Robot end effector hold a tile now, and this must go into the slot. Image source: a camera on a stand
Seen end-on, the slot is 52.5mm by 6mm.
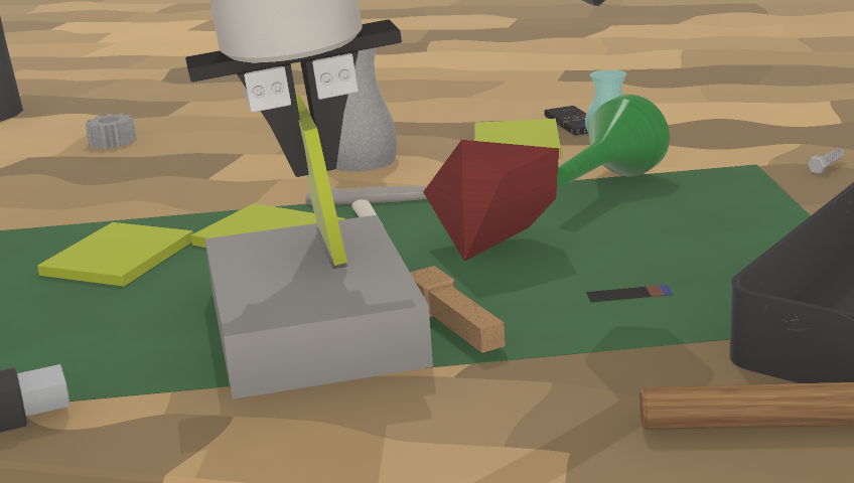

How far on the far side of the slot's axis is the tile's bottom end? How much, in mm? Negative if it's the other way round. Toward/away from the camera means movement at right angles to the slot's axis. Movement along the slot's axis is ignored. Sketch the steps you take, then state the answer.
Leading end at (331, 241), slot at (330, 246)
Gap along the axis ≈ 3.7 mm
Pushed straight in, it lands at (332, 249)
Its miss has a component of 3.0 px toward the camera
Scale that way ≈ 0.8 px/mm
Offset = 3.0 / 0.8 = 3.8 mm
So: -3.8

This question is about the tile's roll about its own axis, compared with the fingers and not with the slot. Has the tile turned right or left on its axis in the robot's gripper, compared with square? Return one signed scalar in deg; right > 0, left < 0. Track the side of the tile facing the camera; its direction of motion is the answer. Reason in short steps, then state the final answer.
Across its leading end, its midline runs from (325, 243) to (337, 240)
Square in the fingers, that would run from (325, 243) to (337, 240)
So it's rolled about 0°
So: 0

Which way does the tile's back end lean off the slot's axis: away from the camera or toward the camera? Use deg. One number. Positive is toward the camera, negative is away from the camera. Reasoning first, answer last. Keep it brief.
Leading end at (331, 241)
50 mm back along its center line: (308, 139)
If it were straight, that would be at (321, 135)
The difference has a component of 1.6 px toward the camera
At about 0.65 px/mm, that's 1.6 / 0.65 = 2.5 mm
Its back end leans asin(2.5 / 50) = 3° that way, so its leading end points away from the camera
So: 3

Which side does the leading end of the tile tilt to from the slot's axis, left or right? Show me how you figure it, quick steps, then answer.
Leading end at (331, 241)
50 mm back along its center line: (308, 139)
If it were straight, that would be at (321, 135)
The difference has a component of 13.2 px left
At about 2.29 px/mm, that's 13.2 / 2.29 = 5.8 mm
Its back end leans asin(5.8 / 50) = 7° that way, so its leading end points right
So: Right
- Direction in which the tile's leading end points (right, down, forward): [0.17, 0.89, 0.41]
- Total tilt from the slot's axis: 7°
